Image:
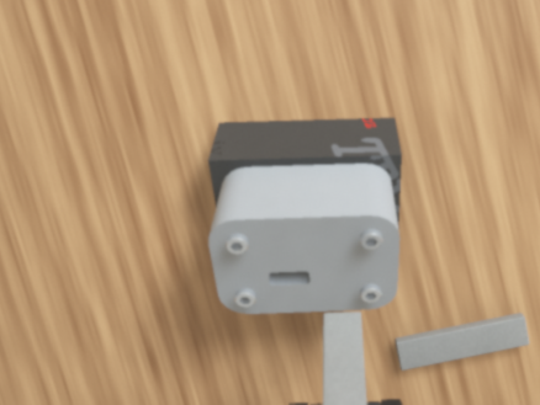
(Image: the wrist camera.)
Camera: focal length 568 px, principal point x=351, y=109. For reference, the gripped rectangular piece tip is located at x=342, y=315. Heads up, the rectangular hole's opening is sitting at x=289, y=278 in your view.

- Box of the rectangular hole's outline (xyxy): [268, 271, 310, 285]
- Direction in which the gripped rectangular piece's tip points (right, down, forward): [-0.04, -0.50, 0.86]
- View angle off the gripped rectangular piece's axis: 50°
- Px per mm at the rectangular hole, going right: 5.1
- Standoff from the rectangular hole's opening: 7.5 mm
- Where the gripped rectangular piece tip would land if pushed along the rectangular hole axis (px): x=341, y=284
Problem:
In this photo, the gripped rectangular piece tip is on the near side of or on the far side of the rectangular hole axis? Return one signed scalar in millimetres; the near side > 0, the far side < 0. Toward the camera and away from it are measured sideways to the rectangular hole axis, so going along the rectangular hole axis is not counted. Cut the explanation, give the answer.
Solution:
-1.8
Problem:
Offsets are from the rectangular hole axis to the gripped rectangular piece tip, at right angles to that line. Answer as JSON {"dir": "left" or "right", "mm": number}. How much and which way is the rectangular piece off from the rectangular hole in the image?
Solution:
{"dir": "right", "mm": 10.4}
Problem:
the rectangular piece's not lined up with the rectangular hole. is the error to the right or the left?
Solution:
to the right
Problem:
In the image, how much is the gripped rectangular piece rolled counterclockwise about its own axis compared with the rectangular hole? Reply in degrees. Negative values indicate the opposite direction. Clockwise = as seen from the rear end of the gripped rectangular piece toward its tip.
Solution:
0
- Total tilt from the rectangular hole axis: 0°
